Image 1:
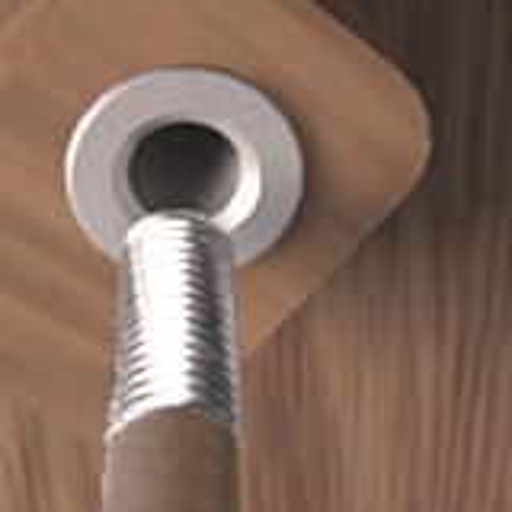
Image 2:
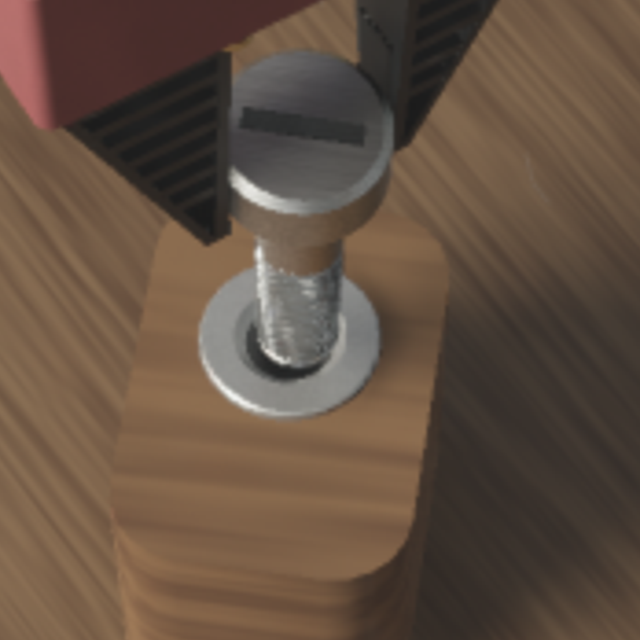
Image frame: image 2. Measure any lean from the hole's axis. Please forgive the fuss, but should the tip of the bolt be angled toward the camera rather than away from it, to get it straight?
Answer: Yes
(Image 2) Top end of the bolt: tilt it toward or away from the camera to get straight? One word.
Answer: away
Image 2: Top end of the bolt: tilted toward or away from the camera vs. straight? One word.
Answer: toward
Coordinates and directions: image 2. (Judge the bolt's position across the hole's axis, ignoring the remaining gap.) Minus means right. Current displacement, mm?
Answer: -1 mm
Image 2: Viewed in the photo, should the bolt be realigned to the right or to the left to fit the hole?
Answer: Left
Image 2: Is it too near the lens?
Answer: Yes
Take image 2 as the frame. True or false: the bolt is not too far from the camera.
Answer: True
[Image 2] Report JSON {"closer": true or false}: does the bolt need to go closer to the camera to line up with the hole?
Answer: {"closer": false}
